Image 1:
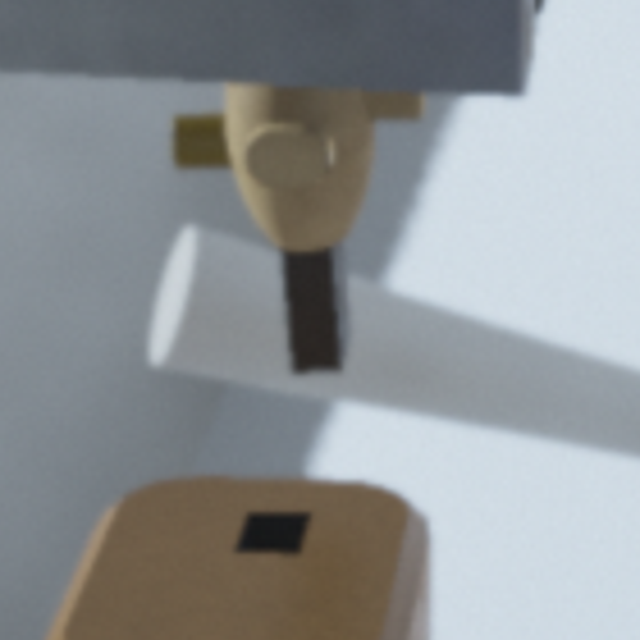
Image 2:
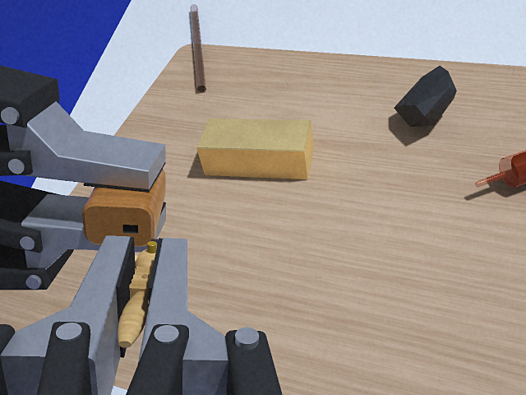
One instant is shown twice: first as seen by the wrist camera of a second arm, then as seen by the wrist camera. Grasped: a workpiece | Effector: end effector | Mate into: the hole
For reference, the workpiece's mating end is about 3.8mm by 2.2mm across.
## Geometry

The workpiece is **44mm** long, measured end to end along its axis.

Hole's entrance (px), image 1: (273, 532)
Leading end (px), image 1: (321, 357)
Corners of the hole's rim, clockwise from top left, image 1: (247, 511), (312, 512), (300, 554), (233, 553)
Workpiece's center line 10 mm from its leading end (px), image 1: (302, 143)
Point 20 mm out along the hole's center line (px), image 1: (259, 75)
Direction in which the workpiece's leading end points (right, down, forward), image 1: [0.02, 0.91, 0.41]
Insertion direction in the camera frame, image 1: [-0.04, 0.92, 0.38]
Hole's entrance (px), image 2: (130, 229)
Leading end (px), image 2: (158, 242)
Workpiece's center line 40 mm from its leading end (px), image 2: (128, 333)
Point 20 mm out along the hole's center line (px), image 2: (116, 269)
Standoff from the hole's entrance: 4.7 mm
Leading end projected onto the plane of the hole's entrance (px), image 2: (160, 233)
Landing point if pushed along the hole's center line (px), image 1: (324, 454)
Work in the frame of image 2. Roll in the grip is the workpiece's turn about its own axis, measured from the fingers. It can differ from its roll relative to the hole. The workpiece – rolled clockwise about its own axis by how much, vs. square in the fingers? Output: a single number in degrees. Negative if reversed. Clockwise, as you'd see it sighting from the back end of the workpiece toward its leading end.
+0.1
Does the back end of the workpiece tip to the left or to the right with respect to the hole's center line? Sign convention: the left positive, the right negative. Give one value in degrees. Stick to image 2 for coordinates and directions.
+2.4
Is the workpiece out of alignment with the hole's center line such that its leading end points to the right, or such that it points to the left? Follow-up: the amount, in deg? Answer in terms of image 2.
Right, 2.4°
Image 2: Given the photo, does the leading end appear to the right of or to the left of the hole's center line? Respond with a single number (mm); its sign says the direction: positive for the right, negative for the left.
+8.5
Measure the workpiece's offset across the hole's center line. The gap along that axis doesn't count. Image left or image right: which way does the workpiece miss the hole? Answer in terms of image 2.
Image right
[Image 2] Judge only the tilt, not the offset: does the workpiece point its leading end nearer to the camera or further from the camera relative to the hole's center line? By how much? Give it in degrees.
Further, 2.7°
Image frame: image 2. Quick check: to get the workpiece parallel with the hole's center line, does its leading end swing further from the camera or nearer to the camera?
Nearer
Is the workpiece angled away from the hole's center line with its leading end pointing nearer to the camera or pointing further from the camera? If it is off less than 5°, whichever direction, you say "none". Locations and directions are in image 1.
none
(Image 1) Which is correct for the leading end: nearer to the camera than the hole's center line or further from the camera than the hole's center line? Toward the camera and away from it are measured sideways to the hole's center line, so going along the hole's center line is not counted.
Further
